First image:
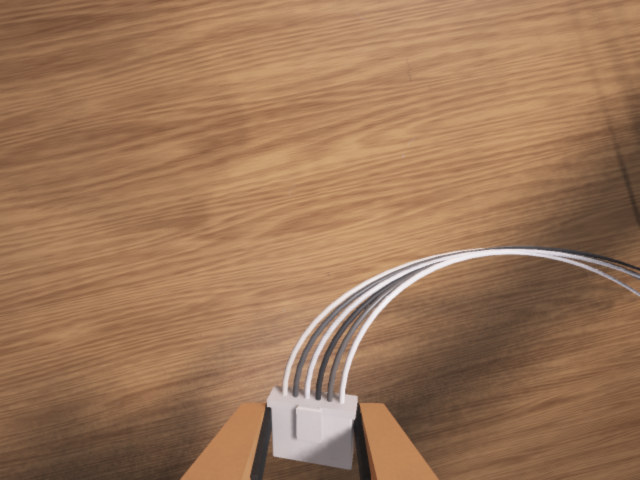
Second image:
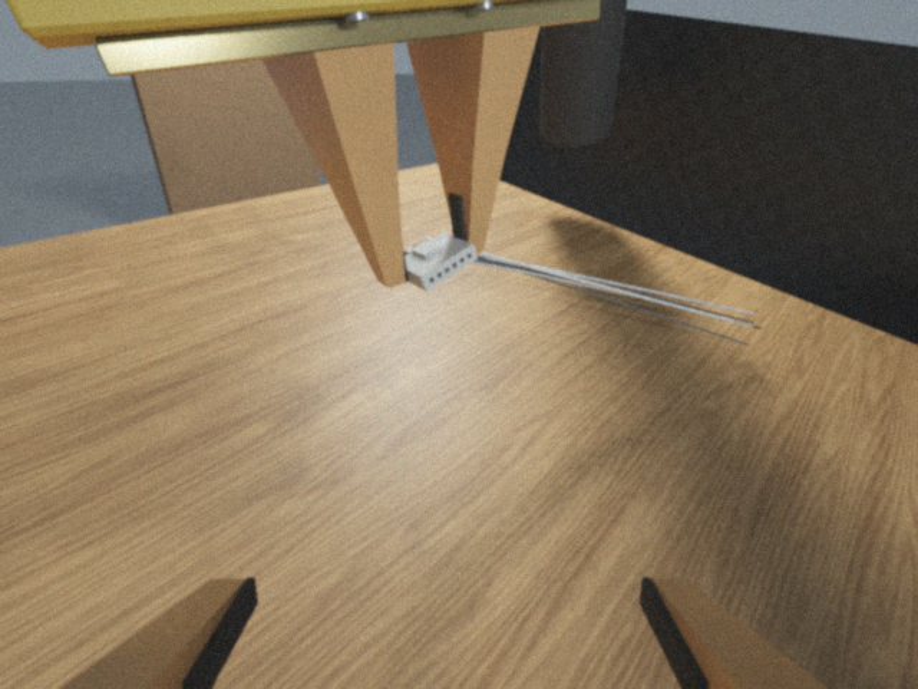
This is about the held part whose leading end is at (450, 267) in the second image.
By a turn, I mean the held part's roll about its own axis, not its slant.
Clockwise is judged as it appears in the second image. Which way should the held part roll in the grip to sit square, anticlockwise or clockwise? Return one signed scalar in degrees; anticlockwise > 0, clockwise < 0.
-12
